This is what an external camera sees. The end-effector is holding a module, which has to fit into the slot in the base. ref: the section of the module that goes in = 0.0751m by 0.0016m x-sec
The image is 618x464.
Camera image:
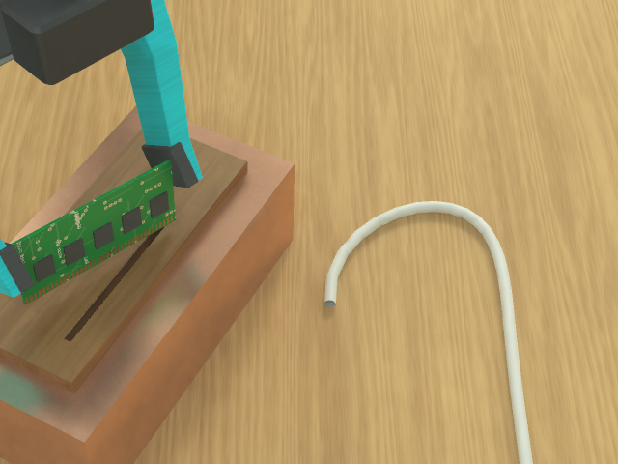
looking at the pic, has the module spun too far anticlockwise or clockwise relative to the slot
clockwise
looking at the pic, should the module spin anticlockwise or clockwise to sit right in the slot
anticlockwise
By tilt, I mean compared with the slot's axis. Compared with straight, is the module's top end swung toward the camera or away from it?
The top end is swung away from the camera.
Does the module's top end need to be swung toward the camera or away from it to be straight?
The top end needs to be swung toward the camera.
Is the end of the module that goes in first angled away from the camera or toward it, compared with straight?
toward
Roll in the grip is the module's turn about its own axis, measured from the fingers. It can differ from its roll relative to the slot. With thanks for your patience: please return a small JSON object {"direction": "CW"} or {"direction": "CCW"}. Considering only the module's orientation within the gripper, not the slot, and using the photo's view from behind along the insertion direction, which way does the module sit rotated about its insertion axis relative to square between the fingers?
{"direction": "CW"}
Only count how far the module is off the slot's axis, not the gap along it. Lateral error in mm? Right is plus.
-6.6 mm
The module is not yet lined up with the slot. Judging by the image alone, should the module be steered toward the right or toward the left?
Toward the right
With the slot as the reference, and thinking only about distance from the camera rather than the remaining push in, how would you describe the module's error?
Further from the camera than the target
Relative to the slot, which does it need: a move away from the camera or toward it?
toward
